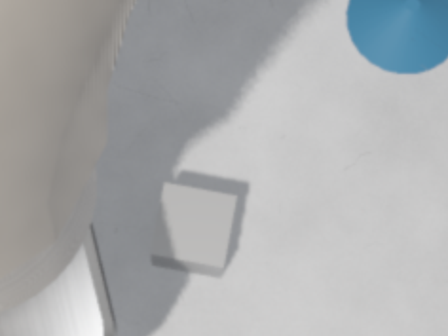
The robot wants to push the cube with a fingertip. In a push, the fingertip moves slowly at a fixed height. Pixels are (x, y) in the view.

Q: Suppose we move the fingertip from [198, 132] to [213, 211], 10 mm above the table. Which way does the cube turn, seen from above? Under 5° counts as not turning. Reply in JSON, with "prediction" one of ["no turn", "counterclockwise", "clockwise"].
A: {"prediction": "clockwise"}
